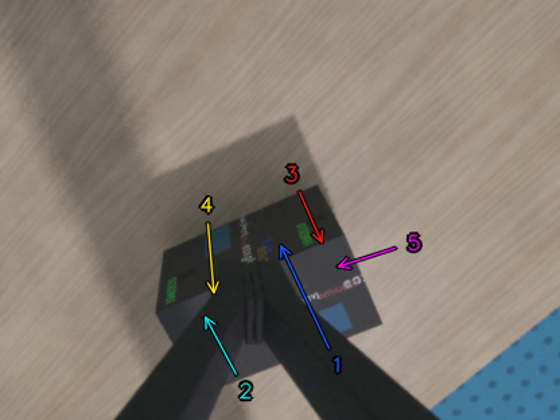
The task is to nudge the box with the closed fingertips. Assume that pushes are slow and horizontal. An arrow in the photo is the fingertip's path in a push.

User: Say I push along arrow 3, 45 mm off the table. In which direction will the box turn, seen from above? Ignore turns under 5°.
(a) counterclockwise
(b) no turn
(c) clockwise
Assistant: c
